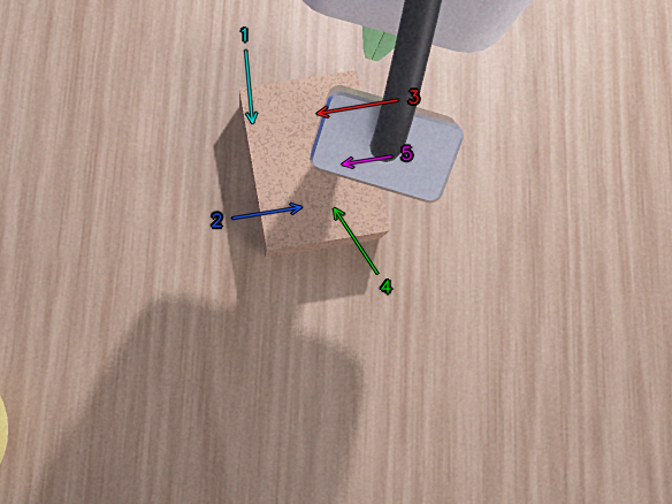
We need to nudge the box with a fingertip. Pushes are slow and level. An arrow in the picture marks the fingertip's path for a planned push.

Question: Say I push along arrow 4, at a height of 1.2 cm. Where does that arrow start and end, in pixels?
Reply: From (377, 273) to (334, 208)

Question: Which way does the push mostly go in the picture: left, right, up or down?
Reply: up

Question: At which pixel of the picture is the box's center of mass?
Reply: (310, 164)

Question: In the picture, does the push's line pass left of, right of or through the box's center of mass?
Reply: Through it

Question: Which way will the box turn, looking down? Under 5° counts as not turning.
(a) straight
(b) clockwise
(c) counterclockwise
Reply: a
